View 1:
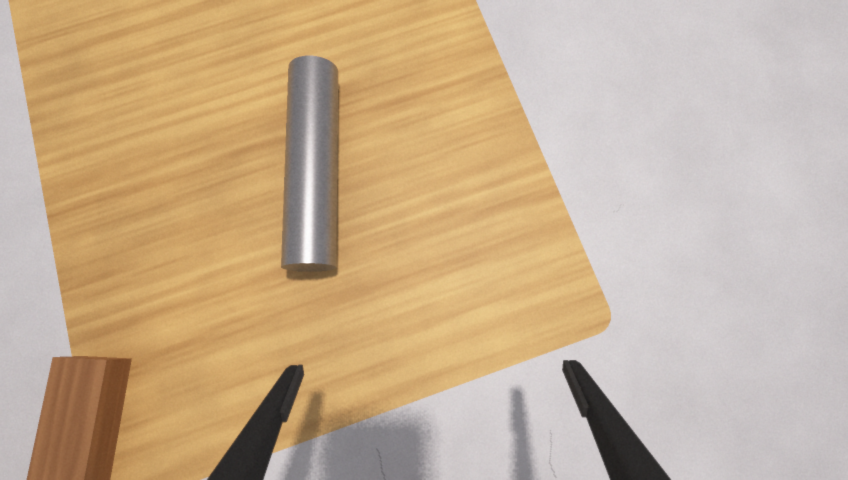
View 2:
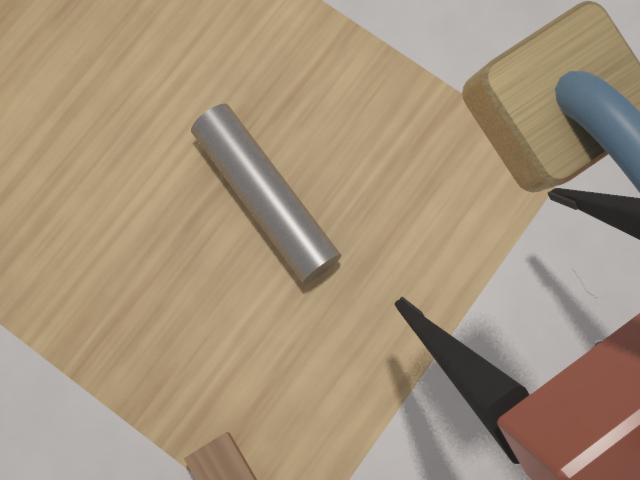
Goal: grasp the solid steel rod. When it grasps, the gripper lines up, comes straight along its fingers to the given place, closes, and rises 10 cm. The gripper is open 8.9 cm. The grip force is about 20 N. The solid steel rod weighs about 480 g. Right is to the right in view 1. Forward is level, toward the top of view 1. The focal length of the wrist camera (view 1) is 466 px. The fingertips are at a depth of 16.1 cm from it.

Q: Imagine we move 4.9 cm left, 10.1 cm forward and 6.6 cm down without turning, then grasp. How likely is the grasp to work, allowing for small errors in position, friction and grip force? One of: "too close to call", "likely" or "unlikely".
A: likely
